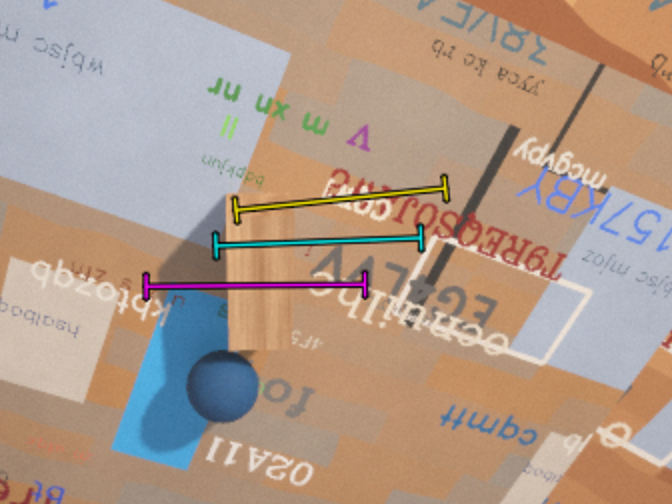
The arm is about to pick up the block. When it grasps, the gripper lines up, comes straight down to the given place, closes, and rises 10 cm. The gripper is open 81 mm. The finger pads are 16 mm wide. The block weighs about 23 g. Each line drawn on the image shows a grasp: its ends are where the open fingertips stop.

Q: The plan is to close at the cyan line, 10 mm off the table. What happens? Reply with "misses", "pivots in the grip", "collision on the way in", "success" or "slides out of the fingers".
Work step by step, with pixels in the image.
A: Open fingertips: [216, 245] and [421, 238]
Way in: clear.
The fingers overlap it by 18 mm from their tips.
Width at the pads: 26 mm
Once gripped, the pads press on it head-on.
Weight: about 23 g
Center of mass: [258, 271], 10 mm horizontally from the middle of where it's gripped
The pads can hold that.
Answer: success
